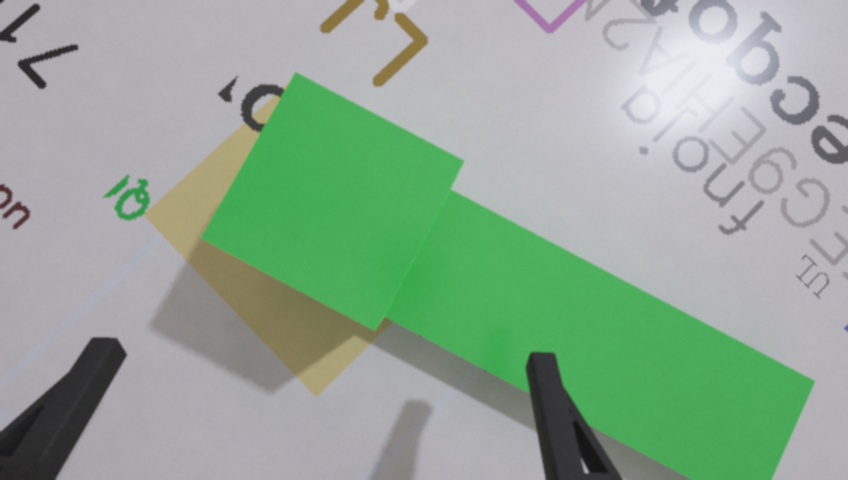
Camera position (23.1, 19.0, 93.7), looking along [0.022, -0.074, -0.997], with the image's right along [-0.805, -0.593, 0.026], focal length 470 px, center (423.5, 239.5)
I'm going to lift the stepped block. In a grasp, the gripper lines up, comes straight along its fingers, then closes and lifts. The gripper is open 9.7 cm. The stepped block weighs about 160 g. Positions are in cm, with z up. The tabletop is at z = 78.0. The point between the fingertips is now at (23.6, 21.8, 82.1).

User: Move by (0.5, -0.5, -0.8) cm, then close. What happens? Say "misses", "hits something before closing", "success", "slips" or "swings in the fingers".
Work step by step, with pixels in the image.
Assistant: Open fingertips: (139, 312) and (514, 325)
Their height above the table: 3.3 cm
Way in: clear.
The fingers overlap it by 0.2 cm from their tips.
They meet a corner or a slope.
That's too steep for friction to hold.
Answer: slips

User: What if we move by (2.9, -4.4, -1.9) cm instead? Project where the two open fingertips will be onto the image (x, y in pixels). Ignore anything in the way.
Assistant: (184, 149) and (518, 164)

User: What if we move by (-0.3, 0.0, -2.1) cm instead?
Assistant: (178, 342) and (518, 353)
